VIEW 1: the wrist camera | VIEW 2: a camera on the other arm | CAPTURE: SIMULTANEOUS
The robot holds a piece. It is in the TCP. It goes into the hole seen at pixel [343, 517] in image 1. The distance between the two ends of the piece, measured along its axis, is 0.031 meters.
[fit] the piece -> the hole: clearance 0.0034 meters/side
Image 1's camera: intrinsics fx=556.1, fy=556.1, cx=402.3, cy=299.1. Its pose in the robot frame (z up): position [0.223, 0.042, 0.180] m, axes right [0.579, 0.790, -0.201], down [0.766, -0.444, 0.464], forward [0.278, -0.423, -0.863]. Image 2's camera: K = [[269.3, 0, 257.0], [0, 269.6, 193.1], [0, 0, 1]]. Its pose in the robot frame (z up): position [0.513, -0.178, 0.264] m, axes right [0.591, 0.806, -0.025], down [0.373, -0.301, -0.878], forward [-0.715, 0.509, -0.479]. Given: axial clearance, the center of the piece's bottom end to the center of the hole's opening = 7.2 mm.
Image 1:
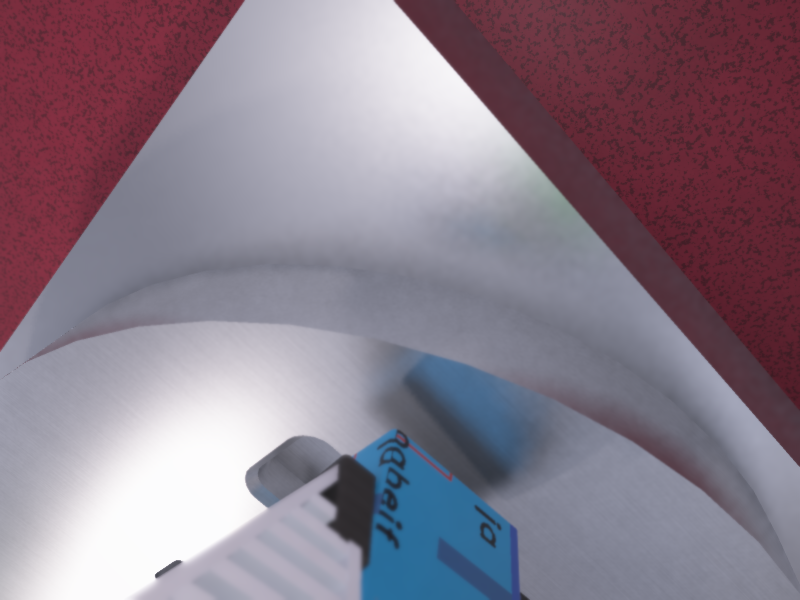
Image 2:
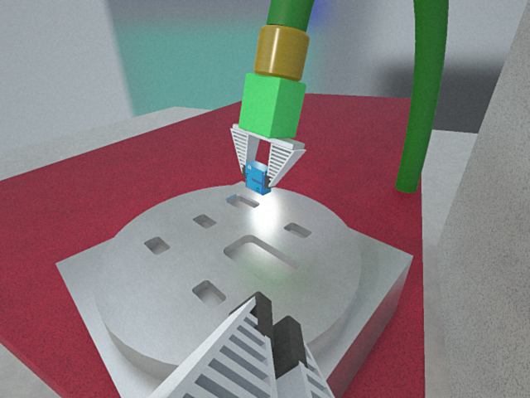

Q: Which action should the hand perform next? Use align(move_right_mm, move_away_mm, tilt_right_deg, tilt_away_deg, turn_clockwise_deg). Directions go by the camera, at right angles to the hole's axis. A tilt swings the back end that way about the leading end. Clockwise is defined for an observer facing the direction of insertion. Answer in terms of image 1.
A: align(-14.5, 21.0, -4, -1, 0)
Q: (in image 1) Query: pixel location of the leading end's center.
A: (429, 498)
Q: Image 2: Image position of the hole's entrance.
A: (242, 202)
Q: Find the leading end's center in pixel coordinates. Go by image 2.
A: (258, 189)
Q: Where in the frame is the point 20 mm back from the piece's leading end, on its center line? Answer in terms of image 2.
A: (258, 174)
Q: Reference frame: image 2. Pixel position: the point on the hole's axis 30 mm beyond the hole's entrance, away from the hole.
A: (240, 178)
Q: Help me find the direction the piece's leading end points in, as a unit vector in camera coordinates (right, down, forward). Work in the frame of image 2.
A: [-0.03, 0.86, 0.50]
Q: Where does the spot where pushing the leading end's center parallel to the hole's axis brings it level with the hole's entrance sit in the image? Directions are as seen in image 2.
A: (258, 194)
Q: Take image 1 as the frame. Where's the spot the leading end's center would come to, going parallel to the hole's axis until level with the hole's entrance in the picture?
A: (435, 468)
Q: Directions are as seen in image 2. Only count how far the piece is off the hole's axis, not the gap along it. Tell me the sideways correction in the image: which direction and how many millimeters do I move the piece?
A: Left, 19.4 mm
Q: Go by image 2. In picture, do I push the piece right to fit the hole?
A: No
